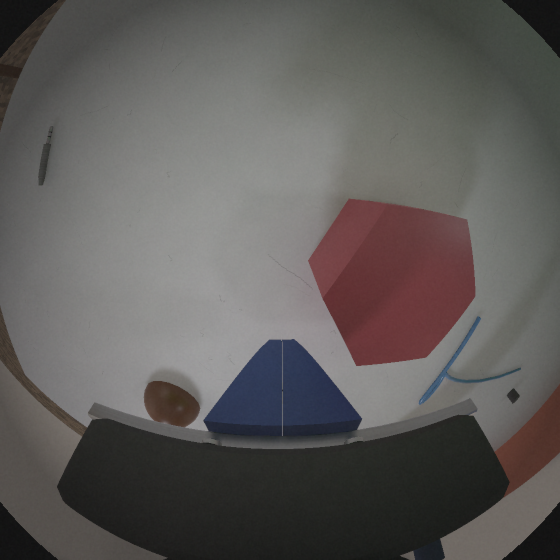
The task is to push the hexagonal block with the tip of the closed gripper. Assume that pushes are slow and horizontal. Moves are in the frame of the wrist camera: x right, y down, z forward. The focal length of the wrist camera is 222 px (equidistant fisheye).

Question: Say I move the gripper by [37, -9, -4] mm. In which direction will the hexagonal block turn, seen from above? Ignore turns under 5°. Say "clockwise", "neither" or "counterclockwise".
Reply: counterclockwise
